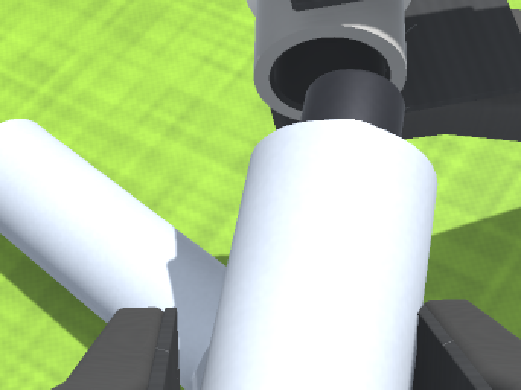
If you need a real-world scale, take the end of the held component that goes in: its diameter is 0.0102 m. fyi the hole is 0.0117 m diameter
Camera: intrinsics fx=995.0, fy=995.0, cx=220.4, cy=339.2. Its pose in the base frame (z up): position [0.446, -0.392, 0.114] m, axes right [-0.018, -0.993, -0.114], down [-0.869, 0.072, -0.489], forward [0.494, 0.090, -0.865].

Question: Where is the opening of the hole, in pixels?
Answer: (329, 78)
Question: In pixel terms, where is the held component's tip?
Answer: (355, 100)
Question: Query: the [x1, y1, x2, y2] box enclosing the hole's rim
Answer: [274, 40, 385, 112]
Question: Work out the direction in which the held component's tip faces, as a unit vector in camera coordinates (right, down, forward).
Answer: [0.19, -0.90, 0.40]
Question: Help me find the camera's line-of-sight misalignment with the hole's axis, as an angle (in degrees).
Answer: 51.5
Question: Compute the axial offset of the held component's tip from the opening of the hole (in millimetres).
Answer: 3.6
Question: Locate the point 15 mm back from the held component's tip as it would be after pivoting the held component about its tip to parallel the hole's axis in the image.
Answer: (357, 228)
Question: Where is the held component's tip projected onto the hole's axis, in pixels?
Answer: (329, 106)
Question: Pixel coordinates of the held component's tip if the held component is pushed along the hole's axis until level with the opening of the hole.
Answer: (354, 72)
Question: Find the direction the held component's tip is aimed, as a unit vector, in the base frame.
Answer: [0.97, -0.22, 0.07]
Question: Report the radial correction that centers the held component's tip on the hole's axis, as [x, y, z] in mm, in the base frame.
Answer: [0.3, 2.6, -0.7]
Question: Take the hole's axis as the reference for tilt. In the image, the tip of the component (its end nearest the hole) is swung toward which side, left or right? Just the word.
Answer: right
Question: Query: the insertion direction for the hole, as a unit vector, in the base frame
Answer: [0.99, -0.07, 0.09]
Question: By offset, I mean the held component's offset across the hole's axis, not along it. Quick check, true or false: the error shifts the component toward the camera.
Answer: True
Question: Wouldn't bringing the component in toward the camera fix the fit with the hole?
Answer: No
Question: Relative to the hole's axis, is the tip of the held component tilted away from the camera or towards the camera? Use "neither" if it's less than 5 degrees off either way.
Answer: neither
